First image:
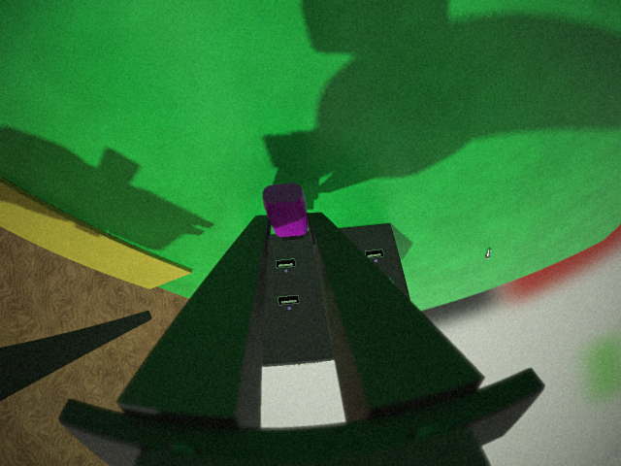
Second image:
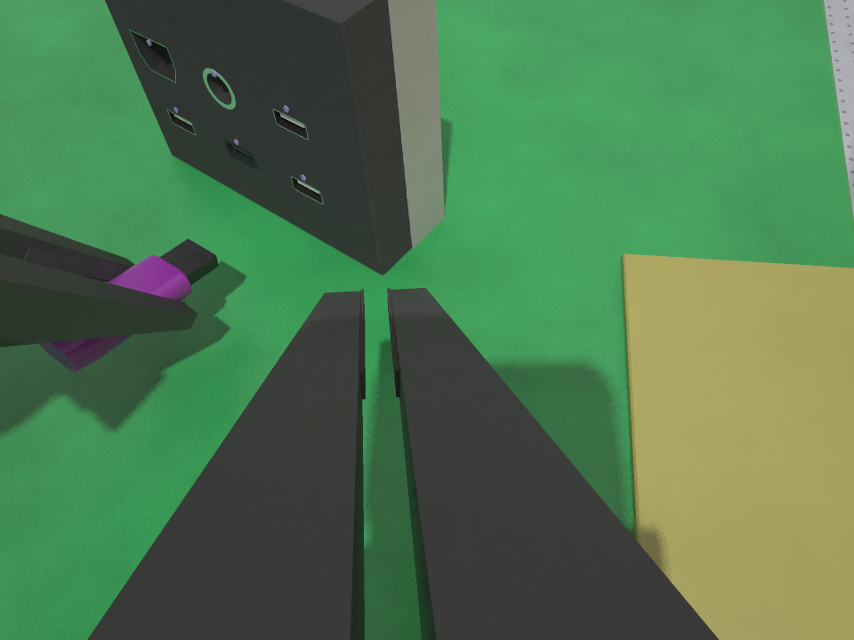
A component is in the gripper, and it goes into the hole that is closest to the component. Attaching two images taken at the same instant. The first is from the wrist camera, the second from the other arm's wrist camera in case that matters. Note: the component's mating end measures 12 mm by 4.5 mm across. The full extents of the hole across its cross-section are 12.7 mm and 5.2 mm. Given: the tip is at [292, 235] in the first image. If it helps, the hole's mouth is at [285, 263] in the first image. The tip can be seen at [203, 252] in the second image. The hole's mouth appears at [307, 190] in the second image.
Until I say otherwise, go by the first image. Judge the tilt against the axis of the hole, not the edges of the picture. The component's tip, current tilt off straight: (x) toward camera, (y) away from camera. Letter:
y
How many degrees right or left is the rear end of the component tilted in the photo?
3° left.
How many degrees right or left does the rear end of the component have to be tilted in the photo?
3° right.
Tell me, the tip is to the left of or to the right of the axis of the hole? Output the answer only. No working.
Right
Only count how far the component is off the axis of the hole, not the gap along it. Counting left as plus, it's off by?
-7 mm
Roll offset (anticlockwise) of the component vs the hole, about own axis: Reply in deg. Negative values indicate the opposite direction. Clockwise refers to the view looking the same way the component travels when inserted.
-2
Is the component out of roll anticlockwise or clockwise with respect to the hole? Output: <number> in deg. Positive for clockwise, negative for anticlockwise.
2
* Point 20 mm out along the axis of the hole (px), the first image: [282, 250]
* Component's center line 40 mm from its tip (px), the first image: [284, 204]
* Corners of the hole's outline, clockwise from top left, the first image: [275, 260], [294, 259], [295, 266], [276, 267]
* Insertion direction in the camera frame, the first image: [0.00, 0.51, 0.86]
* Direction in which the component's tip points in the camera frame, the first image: [0.03, 0.37, 0.93]
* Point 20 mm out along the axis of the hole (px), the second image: [261, 227]
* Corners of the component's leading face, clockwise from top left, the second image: [188, 237], [216, 254], [219, 266], [190, 249]
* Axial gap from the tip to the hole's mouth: 37 mm
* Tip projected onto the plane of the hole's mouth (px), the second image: [291, 181]
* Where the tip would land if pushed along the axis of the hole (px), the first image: [295, 262]
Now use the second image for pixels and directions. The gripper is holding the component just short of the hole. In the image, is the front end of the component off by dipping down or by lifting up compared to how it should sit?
down
